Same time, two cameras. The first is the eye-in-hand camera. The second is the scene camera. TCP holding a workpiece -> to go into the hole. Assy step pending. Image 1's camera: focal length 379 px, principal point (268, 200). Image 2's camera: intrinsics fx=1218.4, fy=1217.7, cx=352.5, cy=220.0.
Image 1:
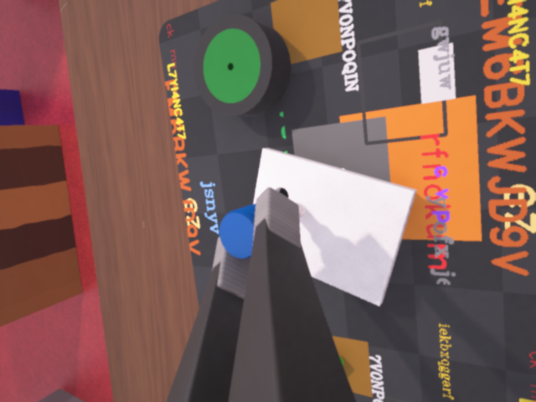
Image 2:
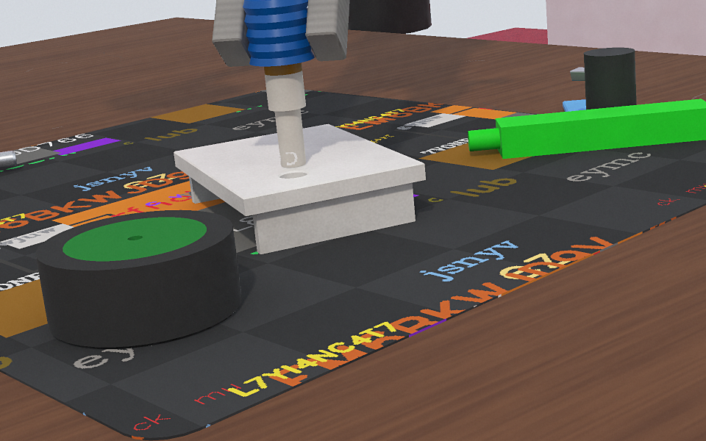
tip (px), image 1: (298, 210)
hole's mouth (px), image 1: (281, 195)
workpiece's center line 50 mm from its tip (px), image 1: (237, 235)
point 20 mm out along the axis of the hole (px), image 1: (259, 202)
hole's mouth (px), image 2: (293, 174)
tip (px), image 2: (293, 164)
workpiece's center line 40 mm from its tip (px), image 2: (278, 31)
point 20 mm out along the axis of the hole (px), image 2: (285, 106)
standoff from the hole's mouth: 0.2 mm
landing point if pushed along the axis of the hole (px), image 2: (293, 165)
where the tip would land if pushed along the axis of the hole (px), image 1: (298, 209)
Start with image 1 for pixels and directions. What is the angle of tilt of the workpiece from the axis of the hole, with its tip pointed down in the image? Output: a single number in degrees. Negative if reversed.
0.4
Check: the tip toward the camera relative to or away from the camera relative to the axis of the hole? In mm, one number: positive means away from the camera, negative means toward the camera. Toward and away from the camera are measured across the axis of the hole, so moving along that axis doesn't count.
-6.2
